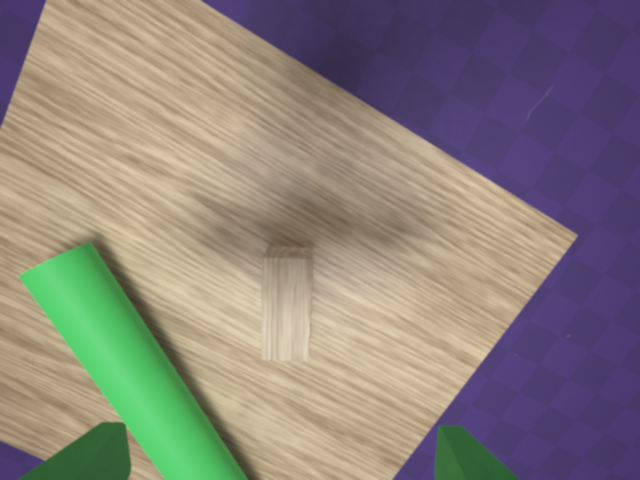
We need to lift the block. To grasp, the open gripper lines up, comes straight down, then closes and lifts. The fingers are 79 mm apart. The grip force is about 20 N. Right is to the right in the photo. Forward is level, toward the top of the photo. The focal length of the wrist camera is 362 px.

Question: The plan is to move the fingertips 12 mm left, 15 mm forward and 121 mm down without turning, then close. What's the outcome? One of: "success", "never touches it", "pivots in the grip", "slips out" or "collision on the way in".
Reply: success

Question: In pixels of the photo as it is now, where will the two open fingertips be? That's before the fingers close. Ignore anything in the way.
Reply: (215, 258) and (353, 259)

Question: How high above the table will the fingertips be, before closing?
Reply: 14 mm
